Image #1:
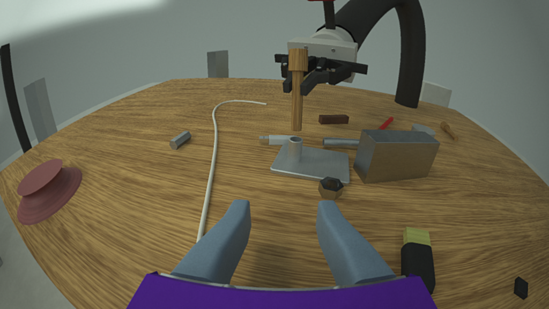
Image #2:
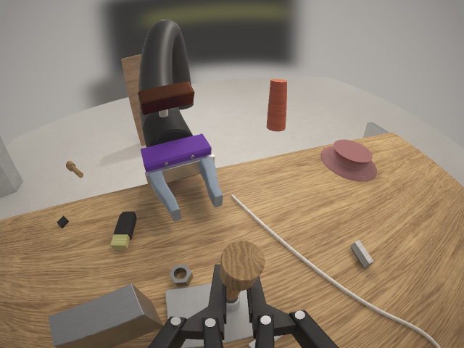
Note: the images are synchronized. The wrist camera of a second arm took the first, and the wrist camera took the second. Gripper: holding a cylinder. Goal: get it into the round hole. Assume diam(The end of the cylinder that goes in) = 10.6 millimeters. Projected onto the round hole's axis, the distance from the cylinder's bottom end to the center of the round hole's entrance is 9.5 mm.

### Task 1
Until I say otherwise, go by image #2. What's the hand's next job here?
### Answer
Swing the cylinder's top 5 deg to the left and 9 deg further from the camera, pivoting on its tip. Move the cylinder 0.7 mm to the left and 0.6 mm further from the camera. Then guide it straight in.
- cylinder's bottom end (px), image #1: (296, 130)
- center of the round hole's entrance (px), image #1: (296, 139)
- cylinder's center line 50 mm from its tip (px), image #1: (297, 78)
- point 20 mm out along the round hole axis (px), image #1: (297, 120)
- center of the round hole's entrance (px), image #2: (230, 297)
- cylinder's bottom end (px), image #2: (231, 294)
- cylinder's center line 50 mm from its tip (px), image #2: (237, 277)
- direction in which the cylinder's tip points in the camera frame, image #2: [-0.07, 0.70, 0.72]
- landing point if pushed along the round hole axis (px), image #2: (231, 297)
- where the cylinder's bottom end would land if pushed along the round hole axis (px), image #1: (295, 138)

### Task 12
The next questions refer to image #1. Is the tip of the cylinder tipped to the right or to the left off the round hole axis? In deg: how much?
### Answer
right, 2 deg
